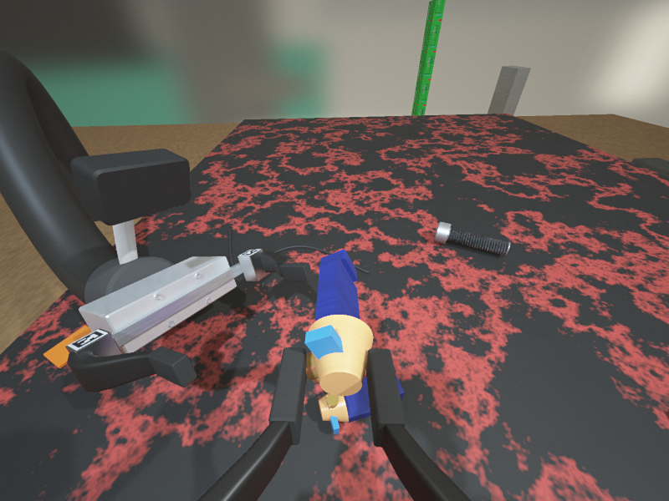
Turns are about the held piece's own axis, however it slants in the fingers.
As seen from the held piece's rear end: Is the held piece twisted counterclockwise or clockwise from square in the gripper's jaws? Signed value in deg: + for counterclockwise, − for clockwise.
26
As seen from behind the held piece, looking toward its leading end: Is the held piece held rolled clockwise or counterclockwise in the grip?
Counterclockwise
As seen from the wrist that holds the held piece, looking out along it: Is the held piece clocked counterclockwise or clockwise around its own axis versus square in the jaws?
Counterclockwise
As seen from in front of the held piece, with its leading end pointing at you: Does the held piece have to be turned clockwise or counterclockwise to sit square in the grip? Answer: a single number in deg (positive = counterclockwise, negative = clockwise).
26
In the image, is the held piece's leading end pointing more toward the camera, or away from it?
Away
